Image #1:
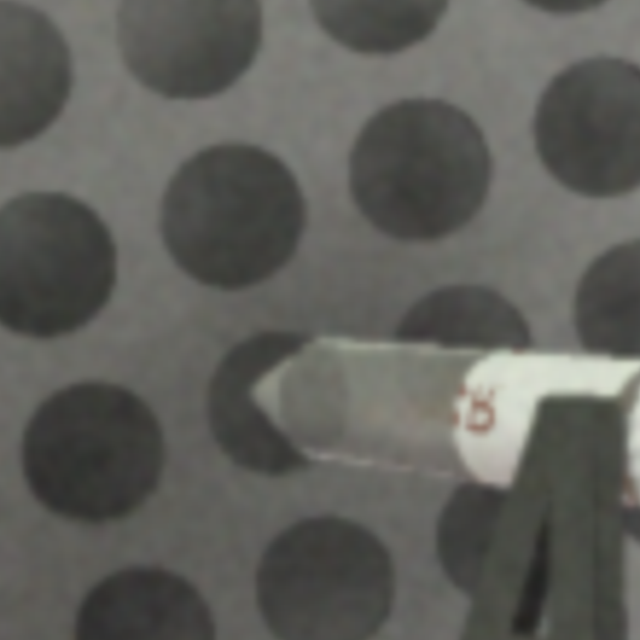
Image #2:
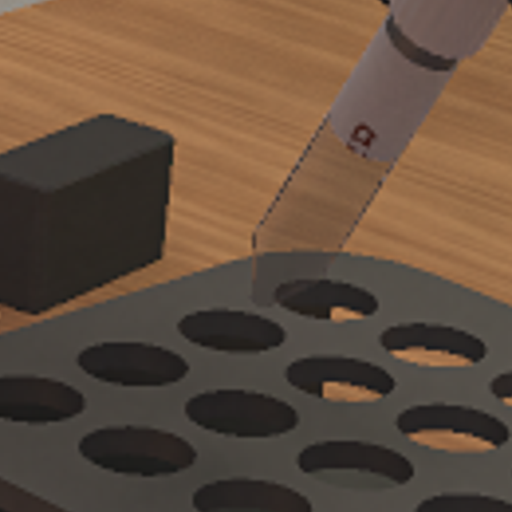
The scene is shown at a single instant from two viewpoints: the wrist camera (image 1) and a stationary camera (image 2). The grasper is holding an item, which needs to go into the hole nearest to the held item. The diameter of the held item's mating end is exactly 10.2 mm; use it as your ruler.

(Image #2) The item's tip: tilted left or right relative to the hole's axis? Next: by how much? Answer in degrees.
Left, 19°
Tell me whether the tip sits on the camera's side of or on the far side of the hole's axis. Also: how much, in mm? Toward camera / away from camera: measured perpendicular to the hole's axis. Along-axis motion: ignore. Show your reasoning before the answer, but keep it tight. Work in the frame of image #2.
Tip at [260, 299], hole at [241, 413]
Gap along the axis ≈ 13.6 mm
Pushed straight in, it lands at [249, 403]
Its miss has a component of 10.9 px away from the camera
Scale that way ≈ 3.2 px/mm
Offset = 10.9 / 3.2 = 3.4 mm
Answer: Far side, 3.4 mm
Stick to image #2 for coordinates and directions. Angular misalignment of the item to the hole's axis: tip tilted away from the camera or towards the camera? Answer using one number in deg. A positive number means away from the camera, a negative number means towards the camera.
25
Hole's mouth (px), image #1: [278, 404]
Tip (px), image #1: [265, 392]
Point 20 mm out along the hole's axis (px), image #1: [295, 431]
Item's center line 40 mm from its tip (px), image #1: [571, 425]
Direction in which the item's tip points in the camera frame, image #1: [-0.76, -0.11, 0.65]
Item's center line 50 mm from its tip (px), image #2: [428, 31]
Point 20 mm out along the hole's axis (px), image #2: [257, 259]
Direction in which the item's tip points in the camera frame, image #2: [-0.41, 0.76, 0.51]
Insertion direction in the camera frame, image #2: [-0.10, 0.99, 0.13]
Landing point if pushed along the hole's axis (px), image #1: [255, 376]
